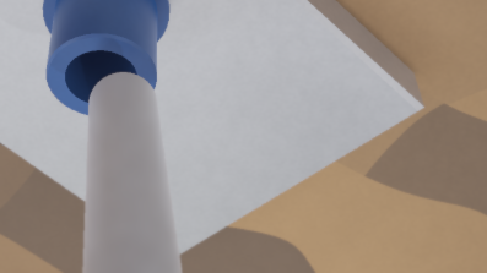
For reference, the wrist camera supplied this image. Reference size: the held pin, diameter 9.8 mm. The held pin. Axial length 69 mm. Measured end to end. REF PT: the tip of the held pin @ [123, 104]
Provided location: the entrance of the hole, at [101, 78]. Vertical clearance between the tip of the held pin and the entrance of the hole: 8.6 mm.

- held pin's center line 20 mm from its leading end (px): [126, 166]
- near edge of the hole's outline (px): [102, 50]
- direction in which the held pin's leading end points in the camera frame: [-0.02, -0.22, 0.97]
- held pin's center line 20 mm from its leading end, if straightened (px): [118, 215]
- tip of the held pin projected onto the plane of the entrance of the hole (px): [124, 64]
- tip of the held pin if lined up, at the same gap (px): [98, 118]
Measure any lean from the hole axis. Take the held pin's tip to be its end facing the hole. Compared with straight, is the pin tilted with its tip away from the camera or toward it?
It's tilted with its tip away from the camera.
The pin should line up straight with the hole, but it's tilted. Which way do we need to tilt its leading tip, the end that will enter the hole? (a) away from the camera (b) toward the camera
b
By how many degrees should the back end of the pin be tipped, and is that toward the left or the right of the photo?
2°, toward the left.
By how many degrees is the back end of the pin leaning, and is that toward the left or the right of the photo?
2°, toward the right.
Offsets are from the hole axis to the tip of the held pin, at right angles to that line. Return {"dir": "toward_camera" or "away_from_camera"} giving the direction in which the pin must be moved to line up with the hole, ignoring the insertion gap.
{"dir": "away_from_camera"}
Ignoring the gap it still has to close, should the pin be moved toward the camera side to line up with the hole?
No
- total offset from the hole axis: 5 mm
